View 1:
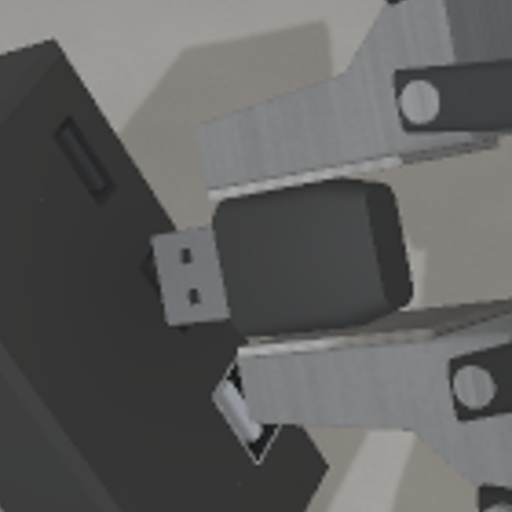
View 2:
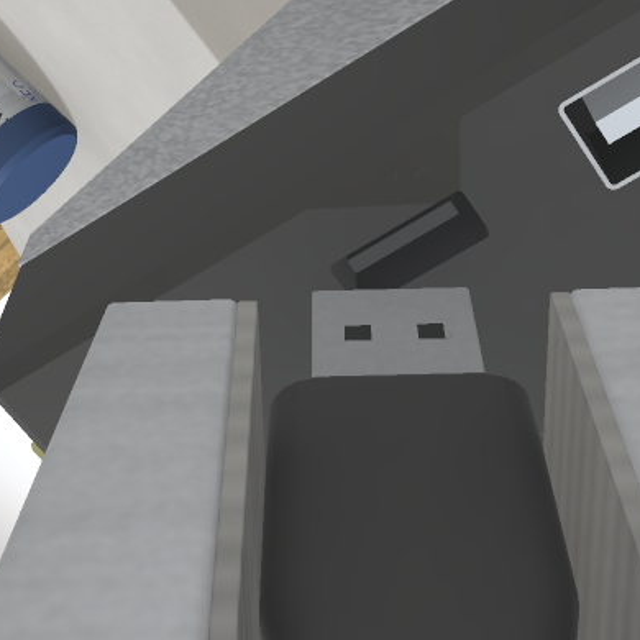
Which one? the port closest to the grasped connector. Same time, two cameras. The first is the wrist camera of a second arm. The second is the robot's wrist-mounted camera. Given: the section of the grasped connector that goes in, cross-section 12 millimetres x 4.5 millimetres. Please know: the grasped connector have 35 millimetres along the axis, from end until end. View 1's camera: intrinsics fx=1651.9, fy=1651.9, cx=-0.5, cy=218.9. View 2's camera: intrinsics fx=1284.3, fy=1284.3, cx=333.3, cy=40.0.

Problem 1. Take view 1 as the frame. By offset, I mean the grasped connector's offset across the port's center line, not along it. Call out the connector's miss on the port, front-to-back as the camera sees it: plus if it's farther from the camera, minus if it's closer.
-3.5 mm
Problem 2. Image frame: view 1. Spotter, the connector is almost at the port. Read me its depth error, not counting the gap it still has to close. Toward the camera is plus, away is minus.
+3.5 mm
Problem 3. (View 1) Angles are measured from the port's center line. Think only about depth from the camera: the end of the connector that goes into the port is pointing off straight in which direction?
Away from the camera
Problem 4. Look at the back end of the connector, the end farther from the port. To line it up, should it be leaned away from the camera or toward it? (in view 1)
Away
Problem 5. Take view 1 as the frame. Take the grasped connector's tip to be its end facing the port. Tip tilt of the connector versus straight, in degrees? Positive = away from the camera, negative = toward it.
+3°
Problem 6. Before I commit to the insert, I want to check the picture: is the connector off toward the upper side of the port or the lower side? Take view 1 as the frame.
It's off toward the upper side in the picture.
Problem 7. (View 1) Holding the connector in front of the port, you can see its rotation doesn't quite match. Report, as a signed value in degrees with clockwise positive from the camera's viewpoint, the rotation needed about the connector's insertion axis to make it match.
-32 degrees
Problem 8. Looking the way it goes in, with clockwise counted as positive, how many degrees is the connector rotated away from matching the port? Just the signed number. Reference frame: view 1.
+32
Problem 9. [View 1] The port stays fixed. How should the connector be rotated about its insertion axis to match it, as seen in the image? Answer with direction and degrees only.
counterclockwise 32 degrees
